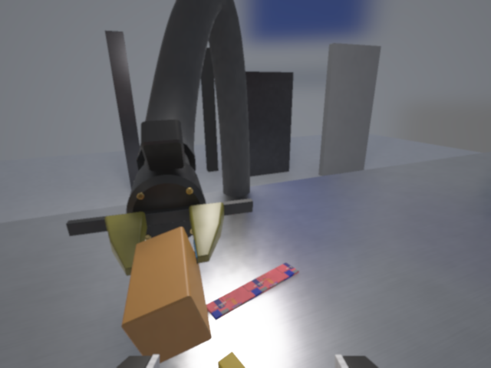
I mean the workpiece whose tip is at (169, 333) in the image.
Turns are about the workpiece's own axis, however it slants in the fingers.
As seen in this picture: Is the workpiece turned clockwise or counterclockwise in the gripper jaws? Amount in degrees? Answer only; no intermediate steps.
Counterclockwise, 16.0°
